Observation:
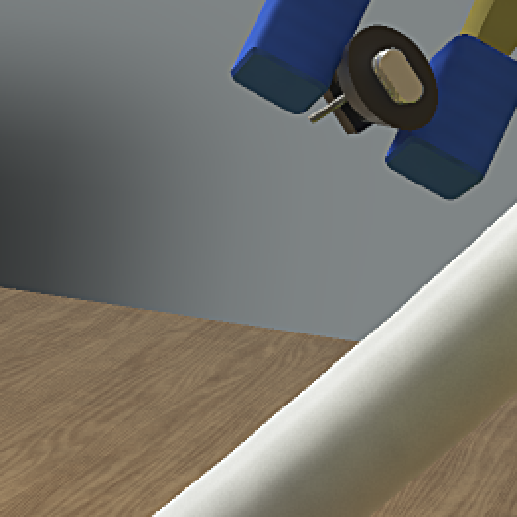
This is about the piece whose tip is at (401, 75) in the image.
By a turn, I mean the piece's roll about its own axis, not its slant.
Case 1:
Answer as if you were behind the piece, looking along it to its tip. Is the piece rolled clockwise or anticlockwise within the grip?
anticlockwise
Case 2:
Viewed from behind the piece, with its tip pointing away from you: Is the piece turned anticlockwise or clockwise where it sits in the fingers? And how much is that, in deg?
anticlockwise, 28°
